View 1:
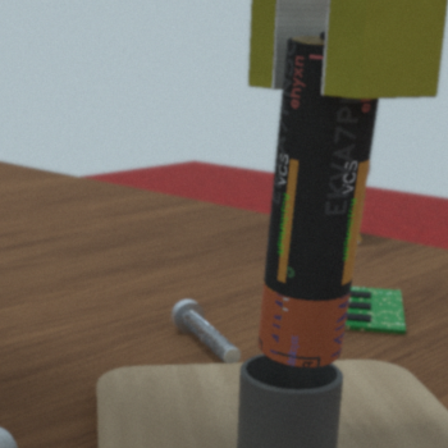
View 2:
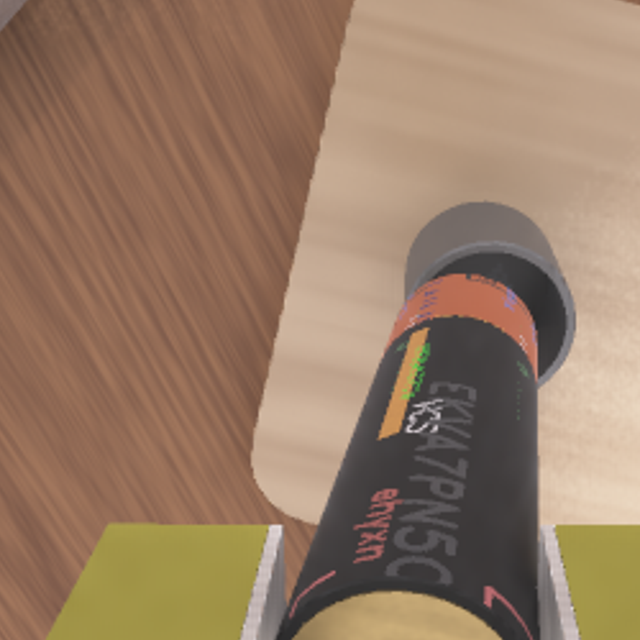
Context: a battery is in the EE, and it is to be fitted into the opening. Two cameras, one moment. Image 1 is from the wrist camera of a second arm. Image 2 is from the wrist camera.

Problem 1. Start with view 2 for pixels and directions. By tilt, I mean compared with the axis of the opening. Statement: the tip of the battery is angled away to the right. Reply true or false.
true
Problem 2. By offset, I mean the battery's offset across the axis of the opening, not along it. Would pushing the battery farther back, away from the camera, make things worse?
No
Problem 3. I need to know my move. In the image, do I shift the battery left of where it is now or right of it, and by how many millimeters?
Right of it, 4 mm
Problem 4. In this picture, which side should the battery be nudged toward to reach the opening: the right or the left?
It should be nudged toward the right.
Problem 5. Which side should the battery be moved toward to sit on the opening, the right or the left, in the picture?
right
